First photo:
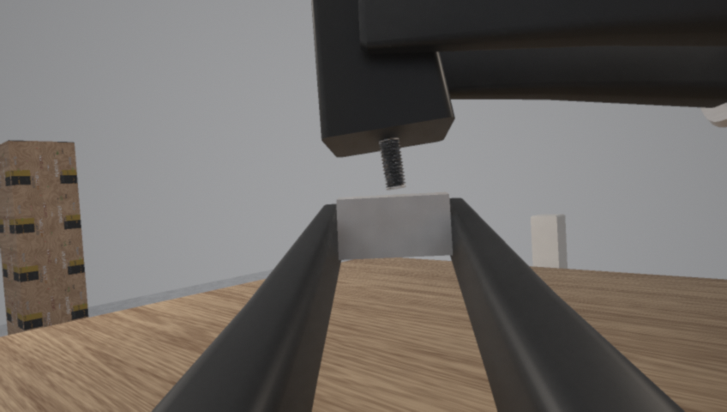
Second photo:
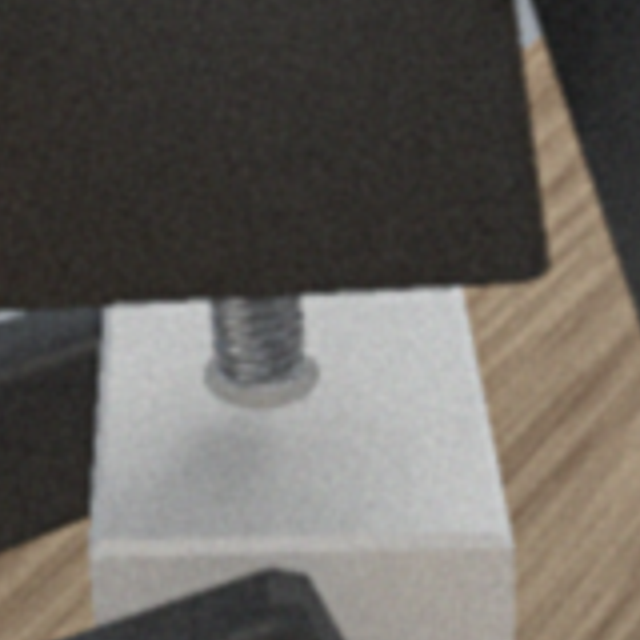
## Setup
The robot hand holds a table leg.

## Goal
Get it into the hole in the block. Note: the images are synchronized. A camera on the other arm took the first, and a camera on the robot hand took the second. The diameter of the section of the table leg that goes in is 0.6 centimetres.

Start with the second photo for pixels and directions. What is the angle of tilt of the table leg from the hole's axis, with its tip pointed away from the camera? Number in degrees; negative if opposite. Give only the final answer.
-6
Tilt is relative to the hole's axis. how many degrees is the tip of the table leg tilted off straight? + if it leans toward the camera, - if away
+6°
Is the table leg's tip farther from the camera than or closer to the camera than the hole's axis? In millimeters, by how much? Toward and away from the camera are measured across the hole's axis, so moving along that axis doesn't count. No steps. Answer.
Closer, 3.2 mm
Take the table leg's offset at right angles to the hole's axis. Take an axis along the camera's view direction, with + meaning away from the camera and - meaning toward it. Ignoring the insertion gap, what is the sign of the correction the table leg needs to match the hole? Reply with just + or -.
+
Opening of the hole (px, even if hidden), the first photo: (385, 198)
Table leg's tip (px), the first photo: (396, 188)
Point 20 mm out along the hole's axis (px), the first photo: (381, 127)
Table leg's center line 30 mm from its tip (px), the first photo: (379, 82)
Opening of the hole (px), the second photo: (261, 373)
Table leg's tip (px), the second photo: (261, 368)
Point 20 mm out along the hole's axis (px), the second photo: (246, 100)
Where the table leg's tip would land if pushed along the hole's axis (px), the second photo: (263, 404)
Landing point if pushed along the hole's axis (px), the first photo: (396, 197)
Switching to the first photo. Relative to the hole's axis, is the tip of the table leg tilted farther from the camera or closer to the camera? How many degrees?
Farther, 2 degrees
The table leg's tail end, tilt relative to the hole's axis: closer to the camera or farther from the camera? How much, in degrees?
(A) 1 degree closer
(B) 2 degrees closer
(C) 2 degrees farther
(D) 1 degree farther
B
